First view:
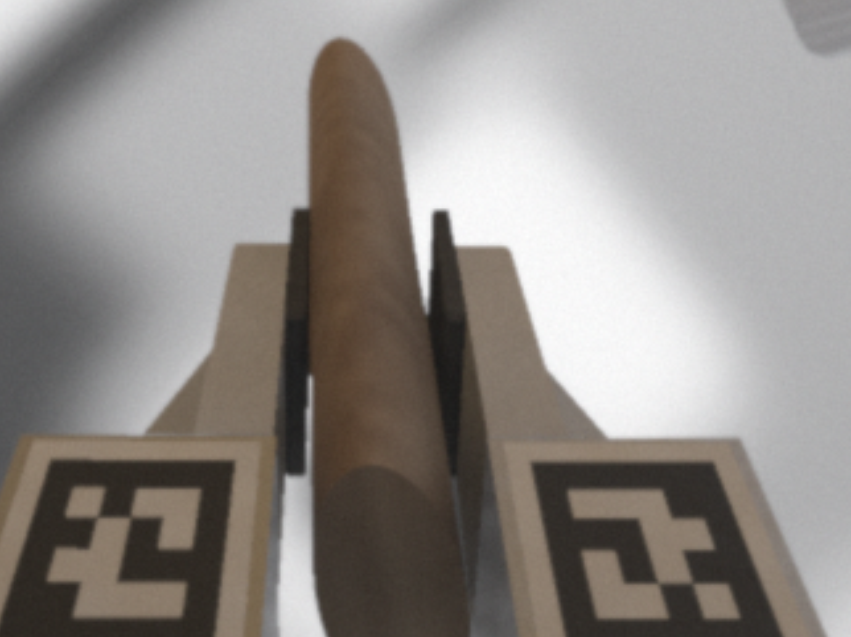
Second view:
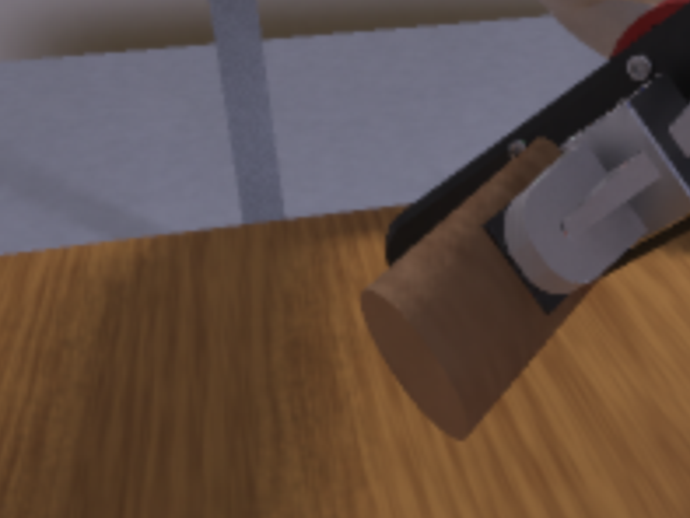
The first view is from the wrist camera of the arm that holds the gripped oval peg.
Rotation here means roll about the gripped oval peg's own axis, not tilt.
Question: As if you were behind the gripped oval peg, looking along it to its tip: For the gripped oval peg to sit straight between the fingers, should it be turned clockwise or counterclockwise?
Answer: clockwise
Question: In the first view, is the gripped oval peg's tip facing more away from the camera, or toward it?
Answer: away
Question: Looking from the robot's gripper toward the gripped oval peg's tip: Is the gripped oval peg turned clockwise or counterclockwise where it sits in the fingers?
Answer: counterclockwise
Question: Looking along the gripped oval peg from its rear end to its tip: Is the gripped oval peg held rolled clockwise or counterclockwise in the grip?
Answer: counterclockwise
